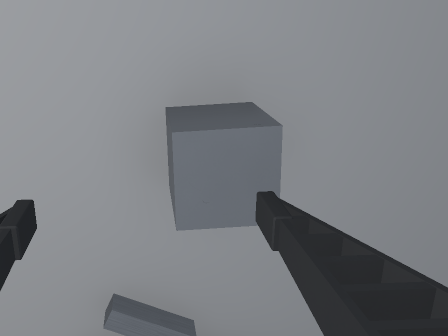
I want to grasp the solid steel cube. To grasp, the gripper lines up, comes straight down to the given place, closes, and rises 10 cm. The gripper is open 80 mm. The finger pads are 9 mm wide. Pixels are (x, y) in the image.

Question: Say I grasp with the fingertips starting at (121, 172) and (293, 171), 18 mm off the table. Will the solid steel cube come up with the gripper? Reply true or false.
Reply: true
